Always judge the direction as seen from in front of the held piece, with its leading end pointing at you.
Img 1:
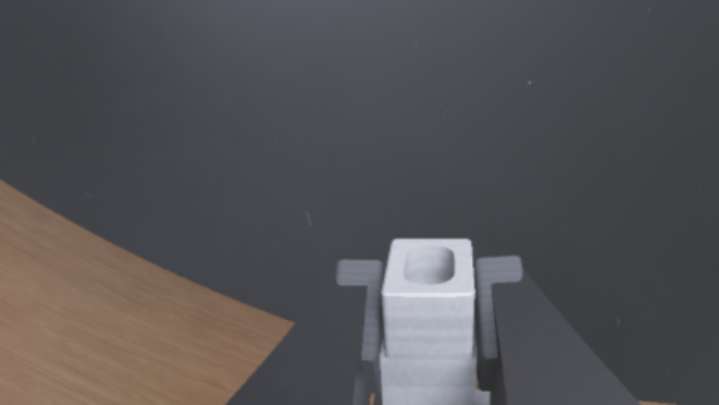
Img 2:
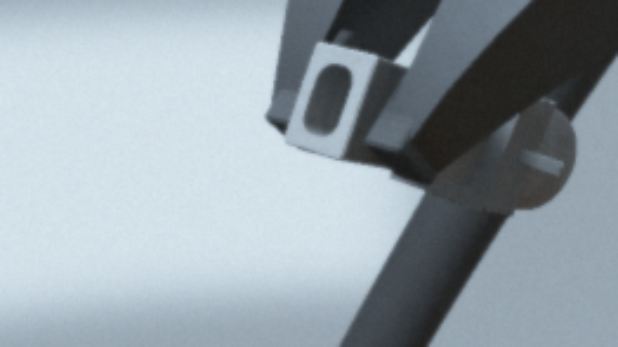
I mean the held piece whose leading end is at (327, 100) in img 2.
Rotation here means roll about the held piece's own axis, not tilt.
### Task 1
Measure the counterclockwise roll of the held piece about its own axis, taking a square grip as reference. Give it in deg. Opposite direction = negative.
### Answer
-2
